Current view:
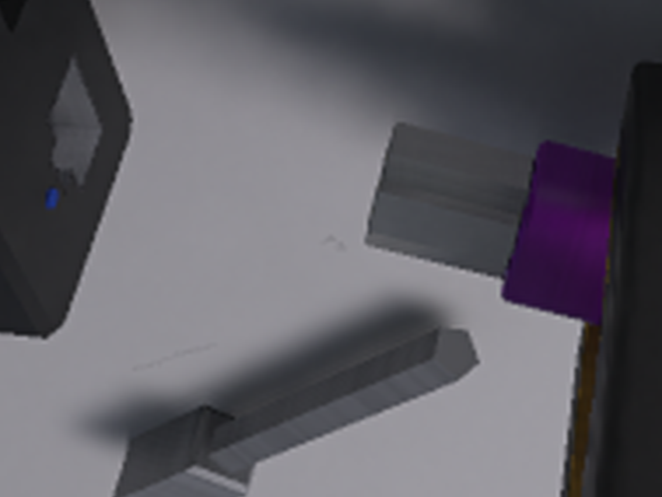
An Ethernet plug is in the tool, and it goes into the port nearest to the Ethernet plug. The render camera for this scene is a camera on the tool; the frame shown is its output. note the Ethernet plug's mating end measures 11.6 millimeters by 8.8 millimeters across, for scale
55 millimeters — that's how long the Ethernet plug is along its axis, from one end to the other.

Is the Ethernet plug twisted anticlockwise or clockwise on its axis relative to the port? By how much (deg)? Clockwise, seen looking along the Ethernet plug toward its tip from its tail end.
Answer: Clockwise, 26.4 degrees
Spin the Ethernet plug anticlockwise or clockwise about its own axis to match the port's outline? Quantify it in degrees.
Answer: Anticlockwise, 26.4 degrees
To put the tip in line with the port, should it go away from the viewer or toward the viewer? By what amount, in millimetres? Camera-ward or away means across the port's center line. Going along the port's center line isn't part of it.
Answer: Toward, 8 mm
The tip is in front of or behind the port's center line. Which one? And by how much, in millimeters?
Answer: Behind, 8 mm
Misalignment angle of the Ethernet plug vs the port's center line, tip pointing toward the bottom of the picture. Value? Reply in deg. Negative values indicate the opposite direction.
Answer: -7.6
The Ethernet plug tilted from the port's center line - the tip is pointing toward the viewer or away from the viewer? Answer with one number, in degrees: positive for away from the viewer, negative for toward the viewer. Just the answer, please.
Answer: -7.3
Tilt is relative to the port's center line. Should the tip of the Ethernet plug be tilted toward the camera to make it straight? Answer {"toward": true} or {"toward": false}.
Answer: {"toward": false}
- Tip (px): (380, 182)
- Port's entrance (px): (76, 124)
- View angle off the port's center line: 69.8 degrees
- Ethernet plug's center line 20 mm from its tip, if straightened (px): (571, 206)
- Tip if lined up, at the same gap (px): (368, 160)
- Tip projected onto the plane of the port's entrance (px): (103, 148)
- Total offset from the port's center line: 9 mm
